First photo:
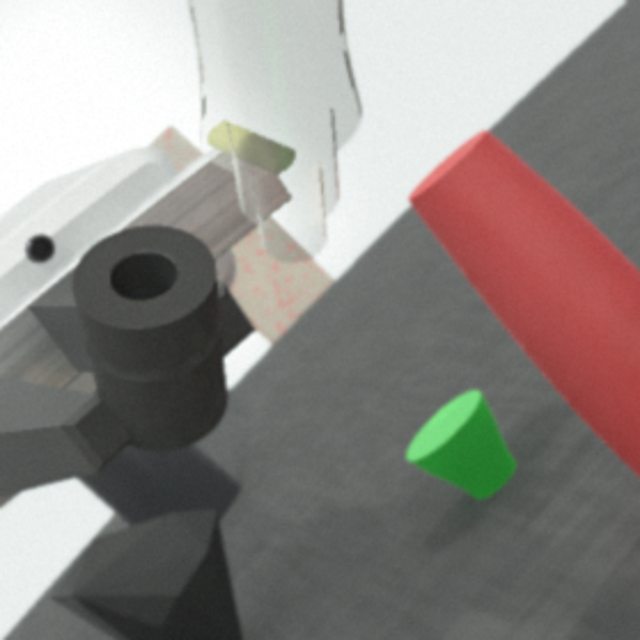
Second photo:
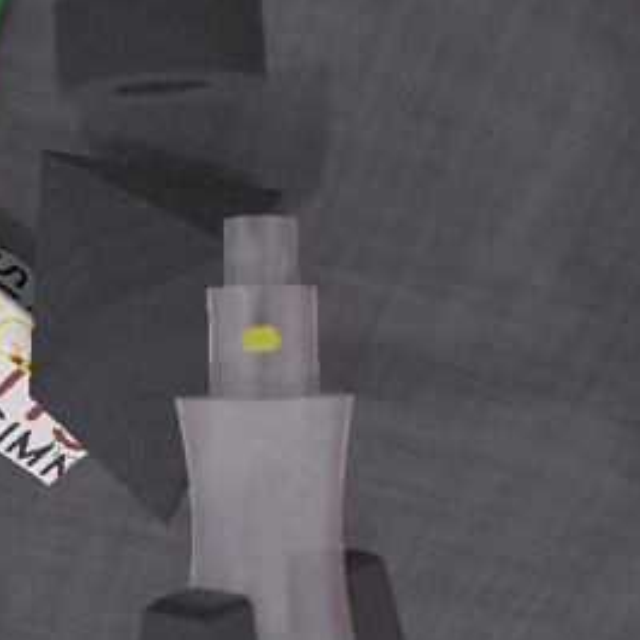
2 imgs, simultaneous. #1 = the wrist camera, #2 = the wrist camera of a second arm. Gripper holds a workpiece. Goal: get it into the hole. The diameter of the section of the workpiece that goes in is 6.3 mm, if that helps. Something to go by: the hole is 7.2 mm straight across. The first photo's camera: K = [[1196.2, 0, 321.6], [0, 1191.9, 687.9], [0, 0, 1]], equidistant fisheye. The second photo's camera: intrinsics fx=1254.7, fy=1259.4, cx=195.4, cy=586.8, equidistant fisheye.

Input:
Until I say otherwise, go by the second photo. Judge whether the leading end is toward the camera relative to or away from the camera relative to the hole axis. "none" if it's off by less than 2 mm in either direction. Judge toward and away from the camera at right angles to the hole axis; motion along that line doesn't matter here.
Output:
Away
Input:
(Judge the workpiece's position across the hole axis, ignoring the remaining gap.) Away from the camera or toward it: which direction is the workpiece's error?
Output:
Away from the camera.
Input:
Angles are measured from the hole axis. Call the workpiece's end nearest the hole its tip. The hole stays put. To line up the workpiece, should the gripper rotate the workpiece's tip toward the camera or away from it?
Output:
Rotate the tip 3.0° toward the camera.
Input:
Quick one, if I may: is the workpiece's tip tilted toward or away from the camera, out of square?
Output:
Away
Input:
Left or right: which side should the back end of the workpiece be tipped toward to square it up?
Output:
Right
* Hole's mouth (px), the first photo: (143, 274)
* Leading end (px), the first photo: (295, 241)
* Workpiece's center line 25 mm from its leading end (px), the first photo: (270, 32)
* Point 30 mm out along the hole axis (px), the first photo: (106, 48)
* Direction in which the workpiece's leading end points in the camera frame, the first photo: [0.06, 0.40, 0.91]
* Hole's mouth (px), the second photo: (162, 88)
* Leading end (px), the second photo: (260, 219)
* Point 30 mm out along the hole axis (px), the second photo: (190, 488)
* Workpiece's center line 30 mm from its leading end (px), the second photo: (267, 564)
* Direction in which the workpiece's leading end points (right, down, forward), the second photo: [-0.02, -0.98, -0.19]
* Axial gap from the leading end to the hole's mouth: 9.5 mm
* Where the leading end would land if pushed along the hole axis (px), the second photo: (253, 110)
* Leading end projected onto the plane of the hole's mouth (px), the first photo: (296, 305)
